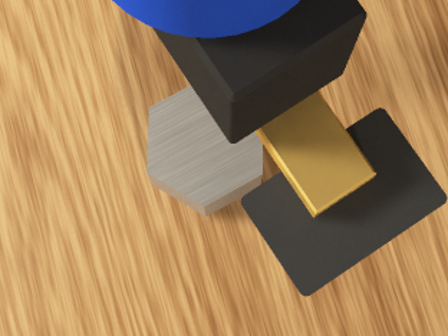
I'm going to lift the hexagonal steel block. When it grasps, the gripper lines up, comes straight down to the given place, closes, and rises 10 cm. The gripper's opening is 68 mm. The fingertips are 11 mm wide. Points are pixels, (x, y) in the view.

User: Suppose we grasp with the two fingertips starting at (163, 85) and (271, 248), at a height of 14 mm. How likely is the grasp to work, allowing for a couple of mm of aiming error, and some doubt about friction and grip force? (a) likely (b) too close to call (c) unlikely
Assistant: a
